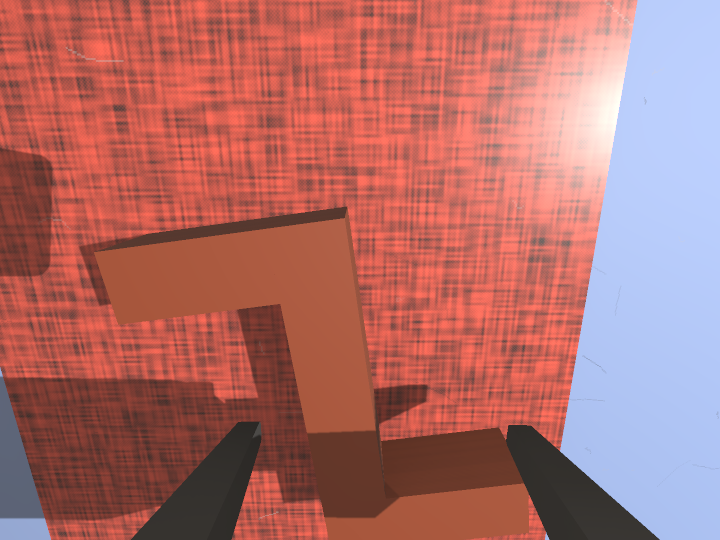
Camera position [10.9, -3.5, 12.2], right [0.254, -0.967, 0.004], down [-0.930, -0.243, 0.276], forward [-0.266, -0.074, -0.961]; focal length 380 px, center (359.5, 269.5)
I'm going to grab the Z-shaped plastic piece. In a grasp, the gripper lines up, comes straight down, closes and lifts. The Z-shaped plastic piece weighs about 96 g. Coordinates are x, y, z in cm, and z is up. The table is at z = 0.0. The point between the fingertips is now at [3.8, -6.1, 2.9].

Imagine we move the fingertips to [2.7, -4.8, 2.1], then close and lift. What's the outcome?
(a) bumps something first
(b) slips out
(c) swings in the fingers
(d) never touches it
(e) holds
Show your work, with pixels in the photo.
Open fingertips: [218, 431] and [445, 434]
Their height above the table: 2.1 cm
Way in: clear.
The fingers overlap it by 0.4 cm from their tips.
Width at the pads: 2.1 cm
Once gripped, the pads press on it about 5° from head-on.
Weight: about 96 g
Center of mass: [339, 384], 1.2 cm horizontally from the middle of where it's gripped
The pads can hold that.
Answer: e

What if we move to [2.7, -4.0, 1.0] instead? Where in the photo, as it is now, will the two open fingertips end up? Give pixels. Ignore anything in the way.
[207, 404] and [415, 407]

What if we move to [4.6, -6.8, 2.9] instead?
[289, 413] and [538, 416]

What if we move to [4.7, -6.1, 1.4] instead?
[277, 375] and [498, 378]

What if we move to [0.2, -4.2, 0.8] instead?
[206, 459] and [401, 461]

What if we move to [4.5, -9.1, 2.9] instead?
[366, 433] and [611, 436]
